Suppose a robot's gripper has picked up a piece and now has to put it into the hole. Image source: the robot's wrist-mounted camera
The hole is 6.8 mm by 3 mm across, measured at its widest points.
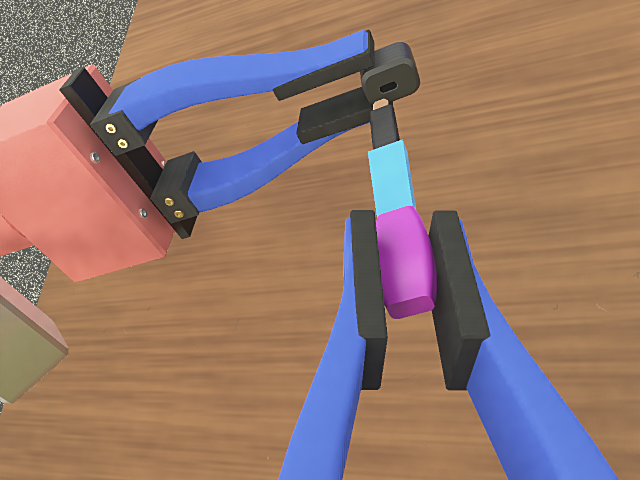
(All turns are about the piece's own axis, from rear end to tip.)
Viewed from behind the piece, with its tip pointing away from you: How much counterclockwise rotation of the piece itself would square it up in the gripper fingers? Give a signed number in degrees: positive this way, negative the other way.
-24

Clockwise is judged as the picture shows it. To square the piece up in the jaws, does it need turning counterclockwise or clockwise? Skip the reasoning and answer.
clockwise

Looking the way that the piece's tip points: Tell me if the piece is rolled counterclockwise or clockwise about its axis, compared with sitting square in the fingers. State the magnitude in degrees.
24 degrees counterclockwise

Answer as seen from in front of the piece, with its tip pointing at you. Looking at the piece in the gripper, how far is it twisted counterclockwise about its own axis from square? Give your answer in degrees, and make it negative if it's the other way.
-24
